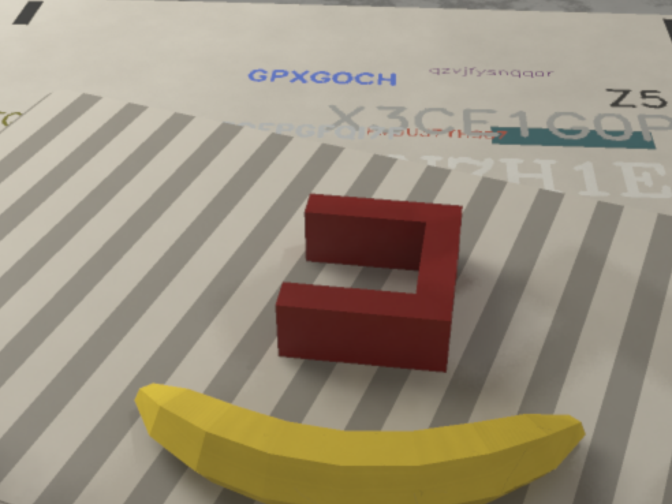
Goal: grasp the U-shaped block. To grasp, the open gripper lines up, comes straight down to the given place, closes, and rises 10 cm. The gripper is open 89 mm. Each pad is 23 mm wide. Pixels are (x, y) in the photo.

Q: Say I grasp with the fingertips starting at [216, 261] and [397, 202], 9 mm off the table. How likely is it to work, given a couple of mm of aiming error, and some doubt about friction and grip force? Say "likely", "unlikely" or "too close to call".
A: too close to call
